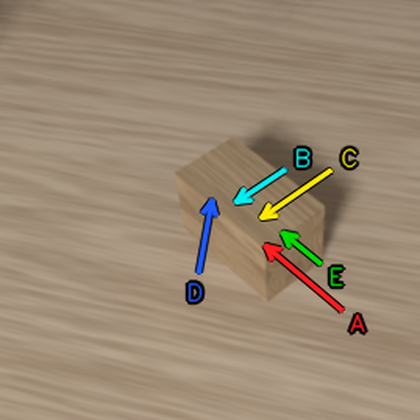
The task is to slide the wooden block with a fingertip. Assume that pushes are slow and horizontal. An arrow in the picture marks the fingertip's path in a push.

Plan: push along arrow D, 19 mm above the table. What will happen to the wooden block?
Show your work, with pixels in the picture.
The push goes from (199, 271) to (211, 201).
In the picture, it goes mostly up.
The center of mass is at (249, 217). Projected to the push's height, it's at (249, 223).
The push's line passes left of the center of mass.
Pushing up, left of the center of mass, turns it clockwise.
Answer: It slides, and turns clockwise by about 30° (seen from above).
